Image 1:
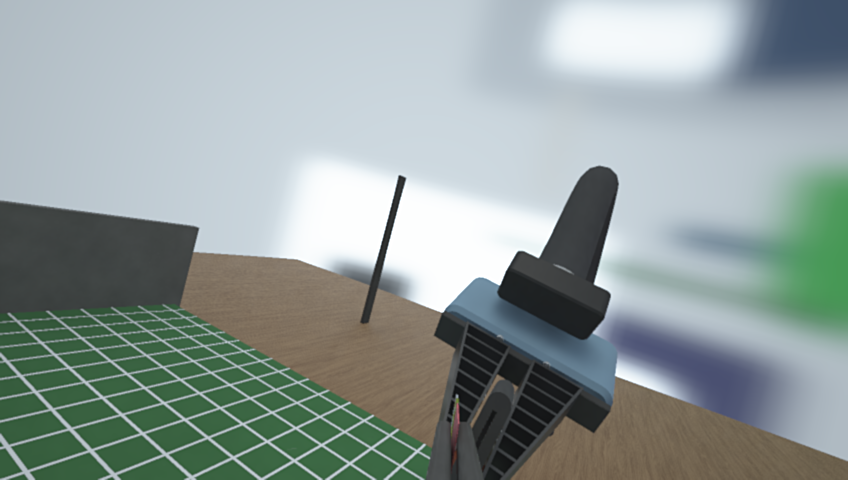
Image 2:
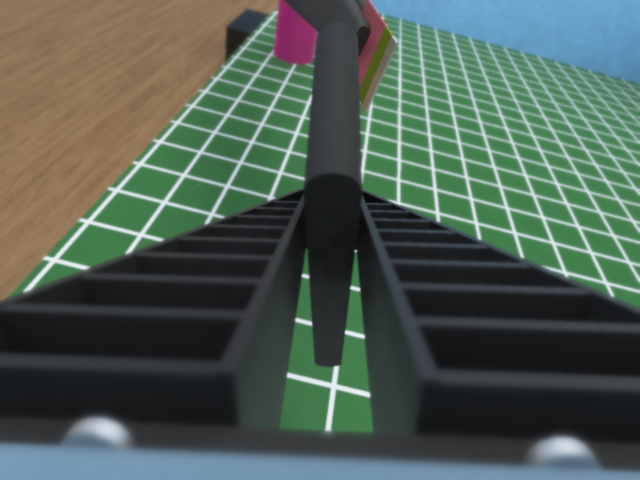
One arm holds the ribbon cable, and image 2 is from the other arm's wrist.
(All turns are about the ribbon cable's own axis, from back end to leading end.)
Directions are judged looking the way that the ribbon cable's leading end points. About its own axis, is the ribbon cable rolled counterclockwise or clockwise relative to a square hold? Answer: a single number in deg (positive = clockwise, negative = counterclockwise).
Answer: 9
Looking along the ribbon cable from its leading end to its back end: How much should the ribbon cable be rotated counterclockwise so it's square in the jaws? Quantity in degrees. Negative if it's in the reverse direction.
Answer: -9
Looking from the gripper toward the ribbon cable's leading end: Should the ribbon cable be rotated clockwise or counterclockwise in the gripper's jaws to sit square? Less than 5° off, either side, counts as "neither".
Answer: Counterclockwise
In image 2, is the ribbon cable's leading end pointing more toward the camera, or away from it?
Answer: Toward
